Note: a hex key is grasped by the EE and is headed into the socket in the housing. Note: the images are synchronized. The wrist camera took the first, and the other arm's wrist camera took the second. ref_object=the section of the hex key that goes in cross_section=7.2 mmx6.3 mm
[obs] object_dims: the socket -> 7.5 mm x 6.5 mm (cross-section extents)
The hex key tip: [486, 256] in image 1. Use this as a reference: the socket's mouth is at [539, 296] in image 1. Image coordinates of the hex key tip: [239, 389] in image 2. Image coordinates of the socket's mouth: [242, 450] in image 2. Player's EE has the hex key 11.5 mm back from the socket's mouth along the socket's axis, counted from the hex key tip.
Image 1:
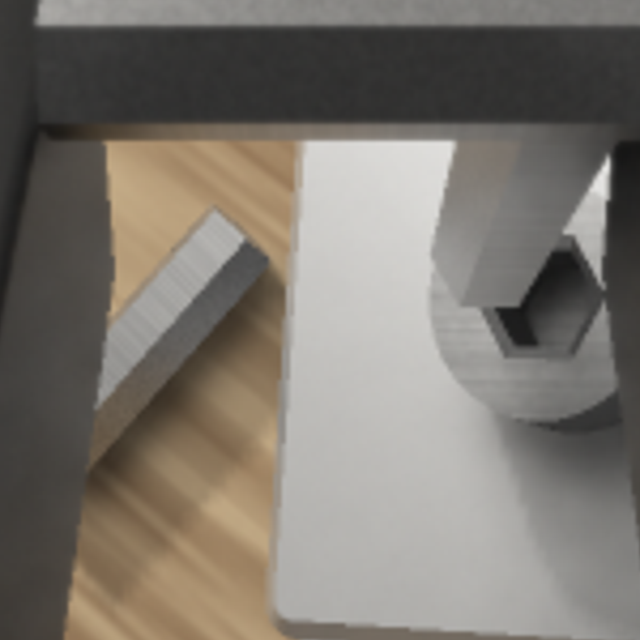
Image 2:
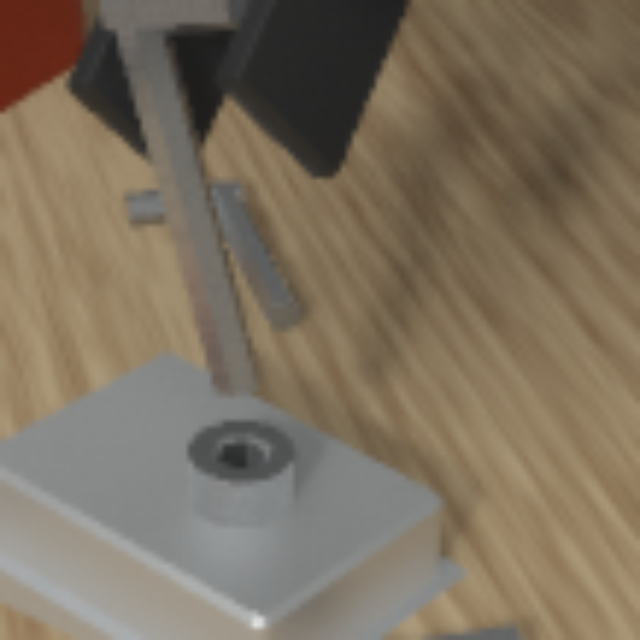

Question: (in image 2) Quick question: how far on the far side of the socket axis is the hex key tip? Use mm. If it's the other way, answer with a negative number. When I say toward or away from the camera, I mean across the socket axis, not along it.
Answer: -0.6
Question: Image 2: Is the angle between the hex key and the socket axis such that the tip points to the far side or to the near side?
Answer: Near side
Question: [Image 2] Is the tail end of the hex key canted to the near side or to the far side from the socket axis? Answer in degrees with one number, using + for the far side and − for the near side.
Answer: +15
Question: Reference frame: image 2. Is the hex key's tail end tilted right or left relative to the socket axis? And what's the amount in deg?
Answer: 15 deg left
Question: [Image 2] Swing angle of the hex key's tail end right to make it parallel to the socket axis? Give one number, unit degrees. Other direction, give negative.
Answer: +15
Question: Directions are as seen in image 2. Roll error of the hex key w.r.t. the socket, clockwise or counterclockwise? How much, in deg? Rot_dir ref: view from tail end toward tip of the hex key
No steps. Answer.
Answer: 3 deg counterclockwise
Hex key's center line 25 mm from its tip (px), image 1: [514, 189]
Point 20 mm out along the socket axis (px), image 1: [441, 247]
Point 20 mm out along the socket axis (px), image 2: [243, 338]
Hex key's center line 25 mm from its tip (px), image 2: [195, 227]
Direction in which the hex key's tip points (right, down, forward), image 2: [0.17, 0.92, 0.37]
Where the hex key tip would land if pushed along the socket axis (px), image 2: [238, 453]
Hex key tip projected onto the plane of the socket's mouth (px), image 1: [539, 284]
